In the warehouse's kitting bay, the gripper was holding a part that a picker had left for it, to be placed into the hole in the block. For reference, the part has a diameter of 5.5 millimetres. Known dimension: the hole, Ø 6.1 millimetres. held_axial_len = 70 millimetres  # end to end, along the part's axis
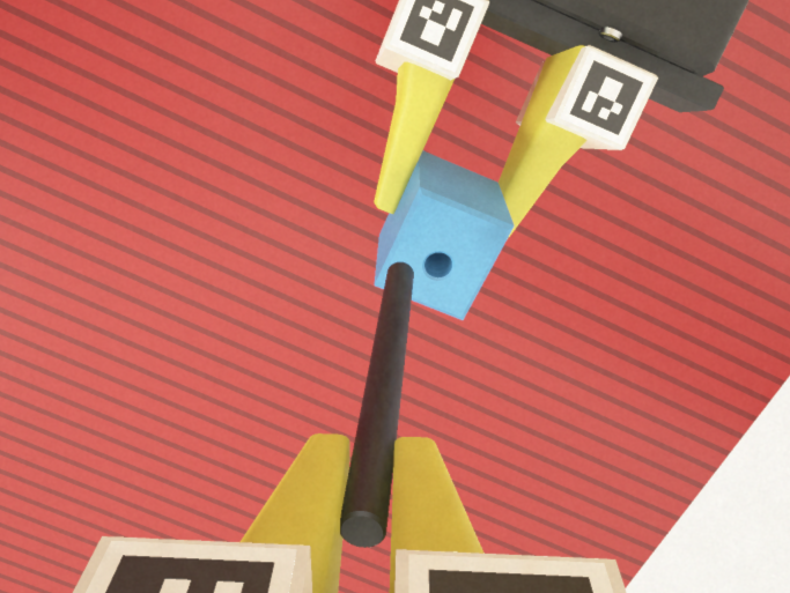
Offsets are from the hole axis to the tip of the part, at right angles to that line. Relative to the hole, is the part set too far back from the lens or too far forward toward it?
Too far forward toward the lens, 4.1 mm.

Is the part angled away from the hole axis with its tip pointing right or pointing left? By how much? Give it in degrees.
3° right

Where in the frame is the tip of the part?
(400, 273)

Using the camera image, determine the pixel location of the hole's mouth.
(438, 266)

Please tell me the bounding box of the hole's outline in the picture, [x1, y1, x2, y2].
[424, 253, 452, 278]

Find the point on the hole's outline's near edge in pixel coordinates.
(438, 253)

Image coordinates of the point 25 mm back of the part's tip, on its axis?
(391, 334)

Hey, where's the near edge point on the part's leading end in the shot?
(399, 261)

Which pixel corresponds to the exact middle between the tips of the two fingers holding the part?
(372, 449)

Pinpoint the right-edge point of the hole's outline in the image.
(452, 265)

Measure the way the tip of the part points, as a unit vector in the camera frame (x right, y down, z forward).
[0.12, -0.44, 0.89]

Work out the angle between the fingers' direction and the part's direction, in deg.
3

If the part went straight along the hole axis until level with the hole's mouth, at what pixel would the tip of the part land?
(401, 250)
